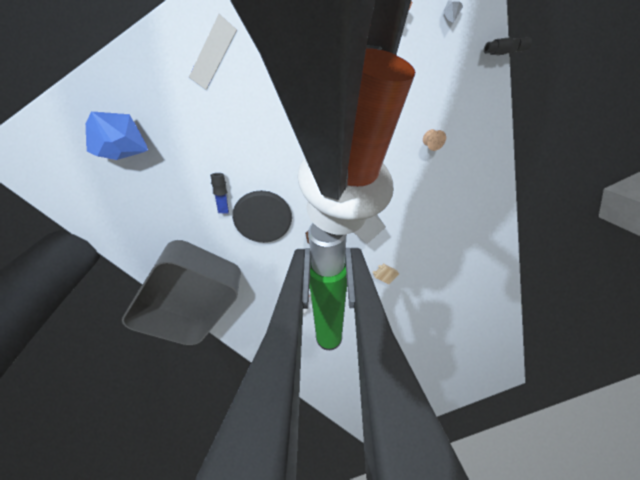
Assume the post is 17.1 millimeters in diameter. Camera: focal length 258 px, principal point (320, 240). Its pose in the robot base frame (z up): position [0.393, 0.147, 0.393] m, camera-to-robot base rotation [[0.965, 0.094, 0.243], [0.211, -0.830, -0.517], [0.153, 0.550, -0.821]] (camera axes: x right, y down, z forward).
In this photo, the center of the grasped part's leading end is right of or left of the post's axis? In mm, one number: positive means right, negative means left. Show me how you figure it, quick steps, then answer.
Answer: Leading end at (336, 210), post at (327, 229)
Gap along the axis ≈ 11.2 mm
Pushed straight on, it lands at (336, 228)
Its miss has a component of 8.7 px right
Scale that way ≈ 2.28 px/mm
Offset = 8.7 / 2.28 = 3.8 mm
Answer: +3.8
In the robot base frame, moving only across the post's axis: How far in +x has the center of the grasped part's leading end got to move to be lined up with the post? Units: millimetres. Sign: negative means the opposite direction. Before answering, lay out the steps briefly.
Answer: Move right ≈ -3.8 mm, along [0.95, 0.23, 0.19]
Move away from the camera ≈ -0.6 mm, along [0.11, 0.32, -0.94]
x: -3.8 × 0.95 + -0.6 × 0.11 = -3.7 mm
Answer: -3.7
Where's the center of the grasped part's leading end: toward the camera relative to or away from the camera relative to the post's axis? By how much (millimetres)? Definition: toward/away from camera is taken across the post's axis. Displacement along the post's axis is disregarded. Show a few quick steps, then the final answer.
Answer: Leading end at (336, 210), post at (327, 229)
Gap along the axis ≈ 11.2 mm
Pushed straight on, it lands at (336, 228)
Its miss has a component of 1.0 px away from the camera
Scale that way ≈ 1.7 px/mm
Offset = 1.0 / 1.7 = 0.6 mm
Answer: 0.6 mm away
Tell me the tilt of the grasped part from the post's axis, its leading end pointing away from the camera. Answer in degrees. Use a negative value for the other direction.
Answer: +5
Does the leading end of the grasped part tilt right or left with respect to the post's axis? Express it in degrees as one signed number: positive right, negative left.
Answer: -11
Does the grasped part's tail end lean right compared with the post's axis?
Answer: yes
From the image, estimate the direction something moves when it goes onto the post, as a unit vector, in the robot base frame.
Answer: [0.28, -0.92, -0.28]
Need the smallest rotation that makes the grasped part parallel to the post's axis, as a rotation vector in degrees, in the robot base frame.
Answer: [-6, -5, 9]
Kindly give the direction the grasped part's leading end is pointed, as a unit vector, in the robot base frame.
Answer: [0.11, -0.91, -0.39]
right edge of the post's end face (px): (344, 229)
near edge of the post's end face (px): (327, 242)
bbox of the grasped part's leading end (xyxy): [306, 188, 366, 235]
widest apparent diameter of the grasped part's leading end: 61 px
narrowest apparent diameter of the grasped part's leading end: 45 px
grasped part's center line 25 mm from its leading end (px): (352, 160)
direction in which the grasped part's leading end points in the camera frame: [-0.15, 0.55, 0.82]
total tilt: 12°
